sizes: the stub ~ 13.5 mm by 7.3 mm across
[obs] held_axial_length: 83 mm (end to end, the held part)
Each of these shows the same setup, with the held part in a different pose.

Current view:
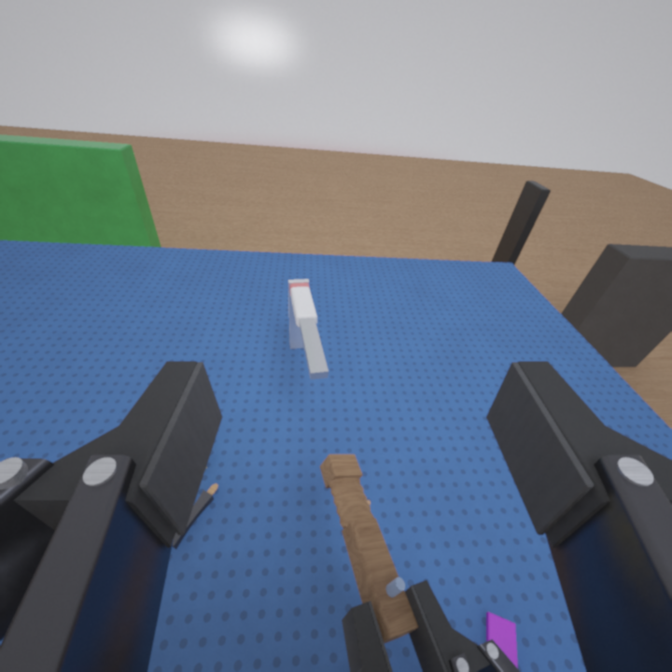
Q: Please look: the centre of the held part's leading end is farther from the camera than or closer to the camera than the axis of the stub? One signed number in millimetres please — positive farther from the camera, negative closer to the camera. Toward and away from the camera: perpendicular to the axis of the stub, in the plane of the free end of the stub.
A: 5

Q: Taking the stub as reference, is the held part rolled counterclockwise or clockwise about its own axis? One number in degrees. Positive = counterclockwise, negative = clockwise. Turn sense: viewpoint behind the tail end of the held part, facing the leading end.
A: -24.3

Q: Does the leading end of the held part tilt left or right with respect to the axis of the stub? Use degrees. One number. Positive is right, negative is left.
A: -5.4

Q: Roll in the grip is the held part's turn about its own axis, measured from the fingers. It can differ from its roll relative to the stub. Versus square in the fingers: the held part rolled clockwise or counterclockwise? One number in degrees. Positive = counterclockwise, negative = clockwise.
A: -17.2

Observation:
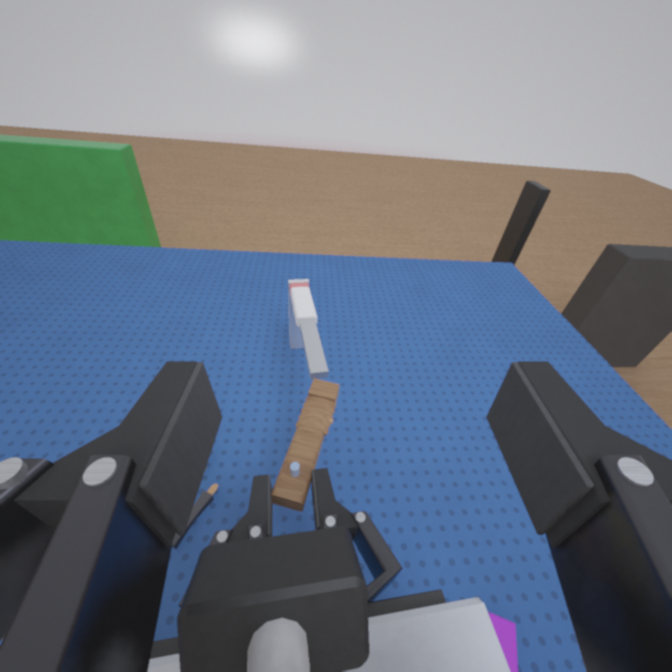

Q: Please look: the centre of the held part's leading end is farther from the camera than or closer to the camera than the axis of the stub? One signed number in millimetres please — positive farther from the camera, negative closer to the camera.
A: 2

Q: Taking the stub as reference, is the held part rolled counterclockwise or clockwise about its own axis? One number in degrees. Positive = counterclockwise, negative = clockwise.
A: 0.7

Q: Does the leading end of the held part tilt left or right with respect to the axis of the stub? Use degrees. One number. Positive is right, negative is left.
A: 25.5

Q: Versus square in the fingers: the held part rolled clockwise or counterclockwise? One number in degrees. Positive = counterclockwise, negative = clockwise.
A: 0.3

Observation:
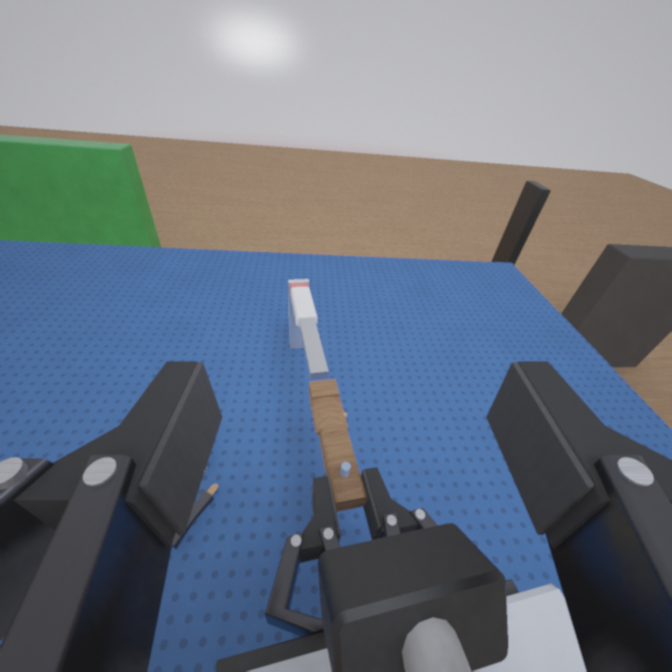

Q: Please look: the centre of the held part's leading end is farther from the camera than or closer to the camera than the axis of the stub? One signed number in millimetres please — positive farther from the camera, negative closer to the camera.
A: 0

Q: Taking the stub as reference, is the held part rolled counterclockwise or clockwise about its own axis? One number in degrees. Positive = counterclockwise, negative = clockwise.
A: 0.0

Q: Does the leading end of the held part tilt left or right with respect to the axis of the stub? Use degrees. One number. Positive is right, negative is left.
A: 0.0

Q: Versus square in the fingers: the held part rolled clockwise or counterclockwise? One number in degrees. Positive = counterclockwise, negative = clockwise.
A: 0.0

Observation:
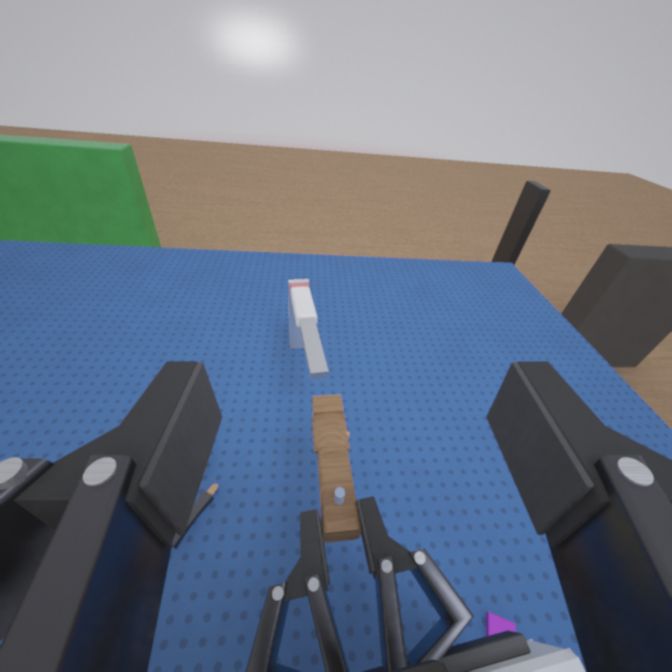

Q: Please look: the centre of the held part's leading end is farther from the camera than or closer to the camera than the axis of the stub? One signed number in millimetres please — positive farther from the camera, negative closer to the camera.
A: -3

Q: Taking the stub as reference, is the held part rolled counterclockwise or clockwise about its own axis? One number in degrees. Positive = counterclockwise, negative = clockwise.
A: 1.4

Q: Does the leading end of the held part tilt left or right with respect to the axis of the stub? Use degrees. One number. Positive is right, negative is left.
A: 5.4

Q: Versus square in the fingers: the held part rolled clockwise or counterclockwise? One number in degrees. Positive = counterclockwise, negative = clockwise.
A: -6.1

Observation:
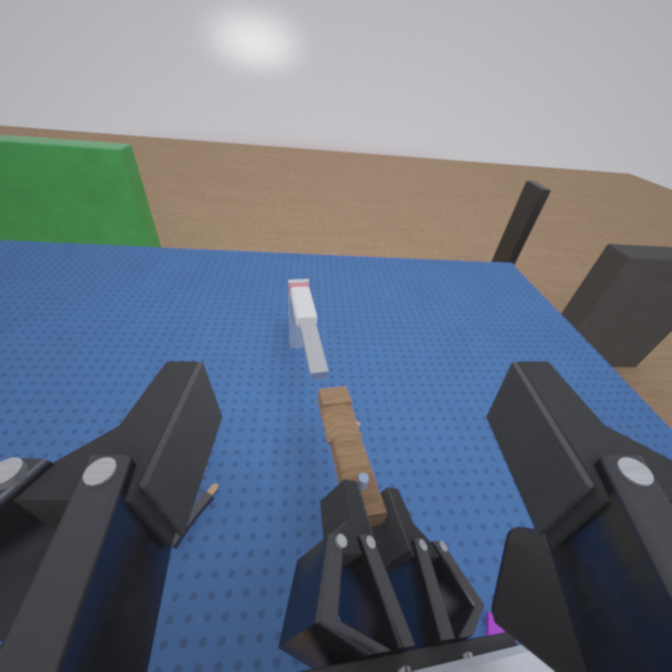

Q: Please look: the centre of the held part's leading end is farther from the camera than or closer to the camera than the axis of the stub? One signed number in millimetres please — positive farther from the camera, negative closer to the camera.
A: -6

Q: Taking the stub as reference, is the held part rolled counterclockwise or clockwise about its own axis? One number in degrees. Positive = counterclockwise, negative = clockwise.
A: -1.9

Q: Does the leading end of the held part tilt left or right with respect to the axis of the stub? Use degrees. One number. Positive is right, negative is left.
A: -0.9

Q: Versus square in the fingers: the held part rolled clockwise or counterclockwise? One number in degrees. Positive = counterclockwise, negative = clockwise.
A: 30.8

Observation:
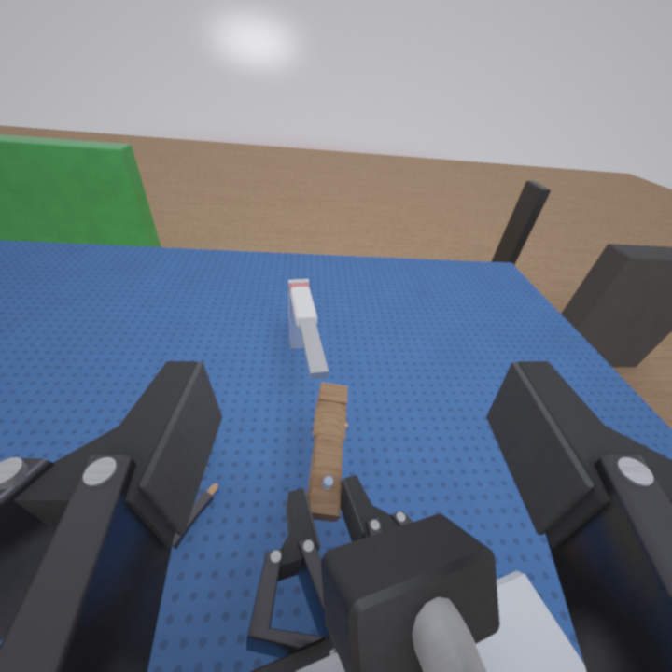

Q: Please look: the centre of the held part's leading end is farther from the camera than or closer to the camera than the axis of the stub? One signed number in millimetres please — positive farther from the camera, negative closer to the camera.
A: 1

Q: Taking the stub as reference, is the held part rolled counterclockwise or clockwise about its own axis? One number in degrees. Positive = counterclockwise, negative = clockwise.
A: -6.1

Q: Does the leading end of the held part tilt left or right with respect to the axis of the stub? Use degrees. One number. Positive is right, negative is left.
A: 16.4

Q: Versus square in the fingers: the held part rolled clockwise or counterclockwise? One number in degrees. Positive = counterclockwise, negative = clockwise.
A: 2.1

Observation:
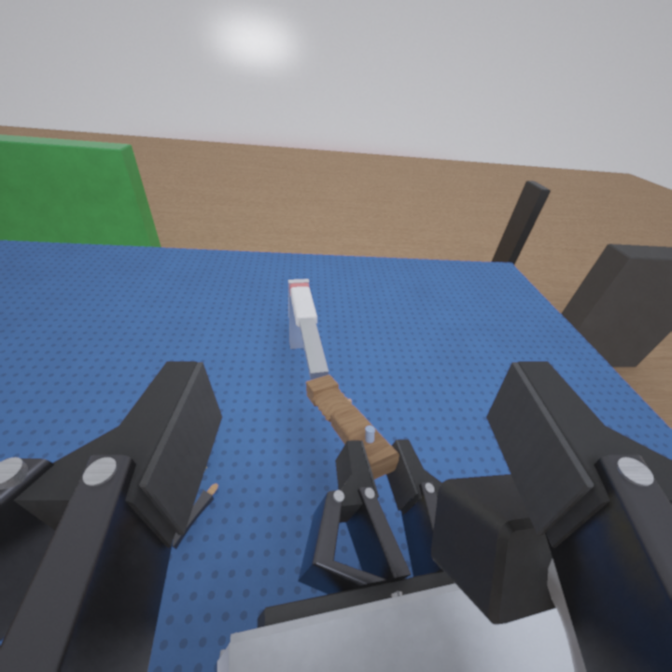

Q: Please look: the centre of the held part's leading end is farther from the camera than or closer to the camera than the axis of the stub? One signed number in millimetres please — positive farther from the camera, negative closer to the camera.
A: 1

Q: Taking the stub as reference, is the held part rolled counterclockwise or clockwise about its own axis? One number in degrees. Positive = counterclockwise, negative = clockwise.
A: 0.2

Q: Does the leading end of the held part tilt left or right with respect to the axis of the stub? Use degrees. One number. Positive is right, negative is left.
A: -17.0

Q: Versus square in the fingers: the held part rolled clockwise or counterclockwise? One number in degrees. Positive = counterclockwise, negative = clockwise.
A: 15.5

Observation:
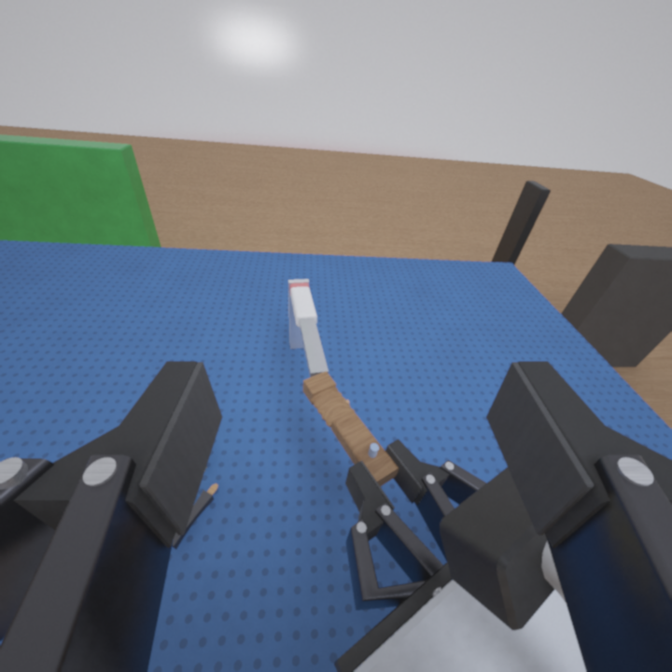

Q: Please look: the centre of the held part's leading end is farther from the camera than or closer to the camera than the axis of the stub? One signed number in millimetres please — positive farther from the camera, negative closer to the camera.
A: -1

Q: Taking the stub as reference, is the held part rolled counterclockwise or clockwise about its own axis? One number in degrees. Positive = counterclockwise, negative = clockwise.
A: 0.0

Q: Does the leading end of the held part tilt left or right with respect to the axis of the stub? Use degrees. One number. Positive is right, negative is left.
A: -19.5

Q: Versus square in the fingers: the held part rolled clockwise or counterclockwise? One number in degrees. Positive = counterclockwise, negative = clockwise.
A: 0.0
